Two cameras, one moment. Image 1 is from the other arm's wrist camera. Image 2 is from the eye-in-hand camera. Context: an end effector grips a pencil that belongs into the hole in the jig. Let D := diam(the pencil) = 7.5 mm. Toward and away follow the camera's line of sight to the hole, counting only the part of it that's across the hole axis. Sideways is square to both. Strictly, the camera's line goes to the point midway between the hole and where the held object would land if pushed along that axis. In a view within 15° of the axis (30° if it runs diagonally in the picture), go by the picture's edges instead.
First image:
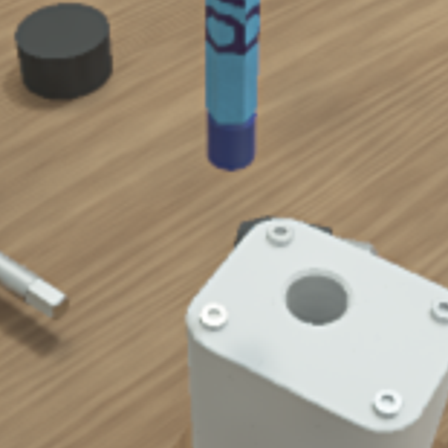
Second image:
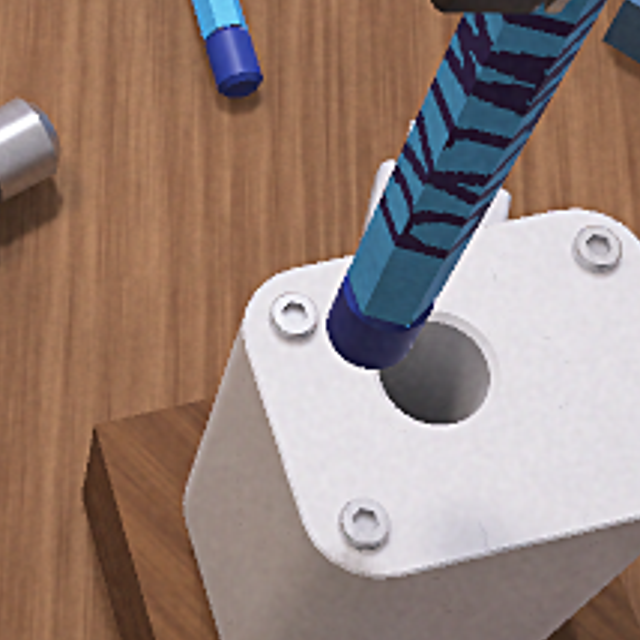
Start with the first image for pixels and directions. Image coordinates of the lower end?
[230, 158]
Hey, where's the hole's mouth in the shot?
[317, 296]
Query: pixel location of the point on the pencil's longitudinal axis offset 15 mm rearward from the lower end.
[231, 83]
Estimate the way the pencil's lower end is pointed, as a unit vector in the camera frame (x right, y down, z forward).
[-0.02, 0.60, 0.80]
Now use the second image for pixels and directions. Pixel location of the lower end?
[367, 333]
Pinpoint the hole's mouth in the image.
[436, 369]
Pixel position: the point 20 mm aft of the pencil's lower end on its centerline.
[419, 231]
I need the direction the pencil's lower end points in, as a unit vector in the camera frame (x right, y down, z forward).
[0.00, 0.44, 0.90]
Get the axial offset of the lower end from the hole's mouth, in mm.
29.0
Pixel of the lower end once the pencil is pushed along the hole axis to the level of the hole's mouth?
[311, 446]
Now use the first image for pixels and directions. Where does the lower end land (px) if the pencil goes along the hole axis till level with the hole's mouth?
[229, 280]
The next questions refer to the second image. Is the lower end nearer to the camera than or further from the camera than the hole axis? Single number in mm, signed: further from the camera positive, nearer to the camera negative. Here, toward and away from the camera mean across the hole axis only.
-14.0
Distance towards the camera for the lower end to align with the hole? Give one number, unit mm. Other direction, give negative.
-14.0
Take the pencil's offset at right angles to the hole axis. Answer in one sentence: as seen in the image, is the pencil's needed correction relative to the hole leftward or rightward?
Its needed correction is rightward.
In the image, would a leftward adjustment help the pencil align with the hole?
No
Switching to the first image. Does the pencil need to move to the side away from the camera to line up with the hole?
No
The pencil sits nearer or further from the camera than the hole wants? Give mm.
Further, 2.5 mm.
